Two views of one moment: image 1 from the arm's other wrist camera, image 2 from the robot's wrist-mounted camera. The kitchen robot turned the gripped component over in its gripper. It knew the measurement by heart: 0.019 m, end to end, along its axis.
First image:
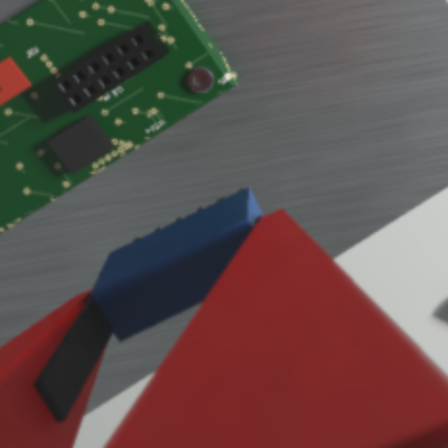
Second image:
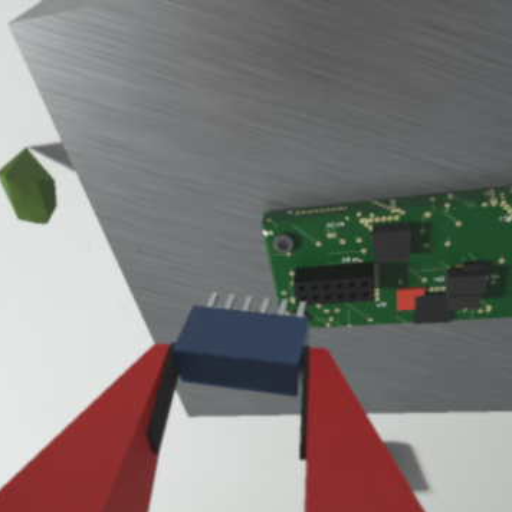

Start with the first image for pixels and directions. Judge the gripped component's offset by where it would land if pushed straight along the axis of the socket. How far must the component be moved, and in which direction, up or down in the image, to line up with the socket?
17.3 mm up
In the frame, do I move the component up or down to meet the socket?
up
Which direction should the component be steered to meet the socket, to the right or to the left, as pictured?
It should be steered to the left.
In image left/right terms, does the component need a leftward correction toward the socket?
Yes
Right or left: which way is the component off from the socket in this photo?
It's off to the right.
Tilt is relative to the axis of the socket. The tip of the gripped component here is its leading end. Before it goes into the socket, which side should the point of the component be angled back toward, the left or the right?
It should be angled back toward the right.
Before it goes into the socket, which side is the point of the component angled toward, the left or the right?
It's angled toward the left.
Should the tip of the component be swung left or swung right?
It should be swung right.
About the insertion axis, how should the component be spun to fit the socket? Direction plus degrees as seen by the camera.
CCW 9°
